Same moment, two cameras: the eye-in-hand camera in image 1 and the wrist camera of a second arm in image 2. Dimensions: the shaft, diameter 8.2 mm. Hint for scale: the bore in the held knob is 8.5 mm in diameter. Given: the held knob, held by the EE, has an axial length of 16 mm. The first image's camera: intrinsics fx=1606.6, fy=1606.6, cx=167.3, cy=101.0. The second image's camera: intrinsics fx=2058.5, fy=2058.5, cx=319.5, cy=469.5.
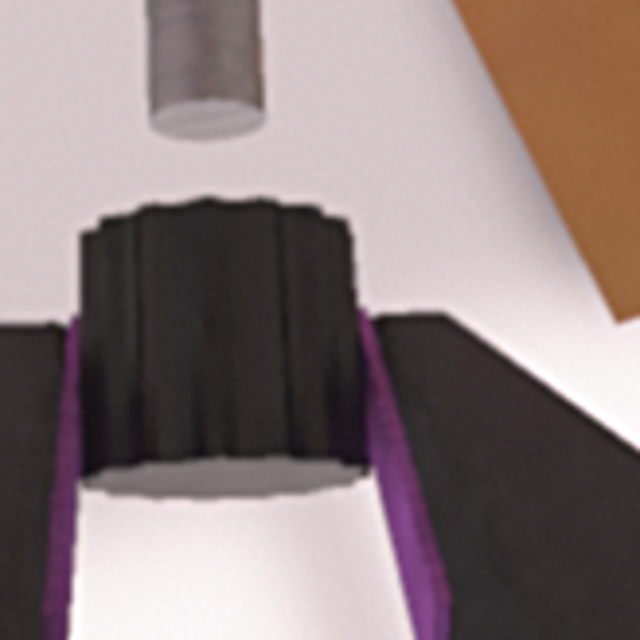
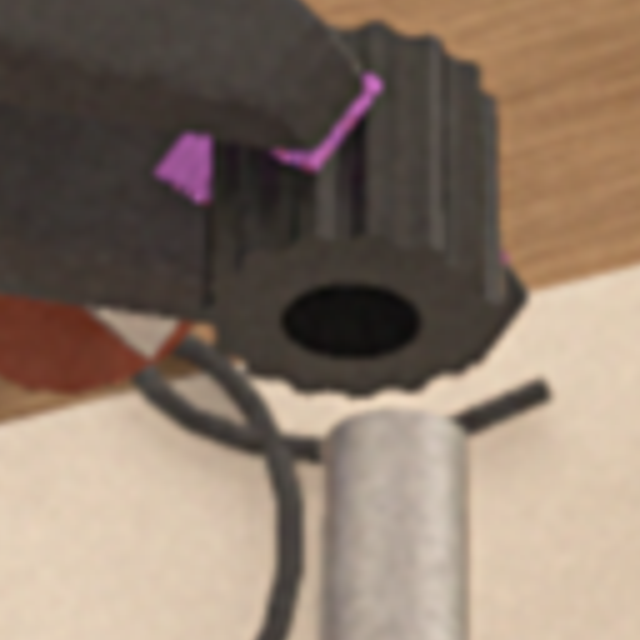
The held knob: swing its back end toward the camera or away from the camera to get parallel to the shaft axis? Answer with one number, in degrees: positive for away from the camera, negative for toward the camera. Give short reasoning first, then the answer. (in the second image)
Leading end at (351, 322)
10 mm back along its center line: (354, 186)
If it were straight, that would be at (354, 186)
The difference has a component of 0.1 px away from the camera
At about 9.88 px/mm, that's 0.1 / 9.88 = 0.0 mm
Its back end leans asin(0.0 / 10) = 0° that way
Answer: 0
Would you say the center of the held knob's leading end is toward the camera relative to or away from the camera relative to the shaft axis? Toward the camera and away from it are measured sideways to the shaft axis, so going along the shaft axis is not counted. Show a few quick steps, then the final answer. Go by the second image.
The second image: leading end at (351, 322), shaft at (395, 445)
The first image: leading end at (215, 237), shaft at (207, 121)
Let g be the gap along the axis, d the offset away from the second image's camera, and s the offset to the right in the second image
s ≈ -2.7 mm
In the second image it looks 7.2 mm out along the axis: 0.87 g - 0.5 d - 0.01 s = 7.2
In the first image it looks 0.3 mm across the axis (right is positive): 0.91 d + 0.42 s = 0.3
Solving: g = 9.2 mm, d = 1.6 mm
Answer: Away
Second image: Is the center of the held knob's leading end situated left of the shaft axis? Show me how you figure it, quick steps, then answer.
Leading end at (351, 322), shaft at (395, 445)
Gap along the axis ≈ 9.2 mm
Pushed straight on, it lands at (347, 457)
Its miss has a component of 47.8 px left
Scale that way ≈ 17.64 px/mm
Offset = 47.8 / 17.64 = 2.7 mm
Answer: Yes
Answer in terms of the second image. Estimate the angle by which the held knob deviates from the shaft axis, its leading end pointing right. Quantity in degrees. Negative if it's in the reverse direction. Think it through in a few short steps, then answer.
Leading end at (351, 322)
10 mm back along its center line: (354, 186)
If it were straight, that would be at (354, 186)
The difference has a component of 0.6 px left
At about 16.23 px/mm, that's 0.6 / 16.23 = 0.0 mm
Its back end leans asin(0.0 / 10) = 0° that way
Answer: 0
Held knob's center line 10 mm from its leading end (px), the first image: (221, 391)
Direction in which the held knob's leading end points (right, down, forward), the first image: [-0.03, -0.93, 0.36]
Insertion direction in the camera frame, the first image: [-0.03, -0.93, 0.36]
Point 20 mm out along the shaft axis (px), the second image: (399, 161)
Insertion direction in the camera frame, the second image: [-0.03, 0.87, -0.49]
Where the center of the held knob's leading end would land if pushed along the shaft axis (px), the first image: (210, 105)
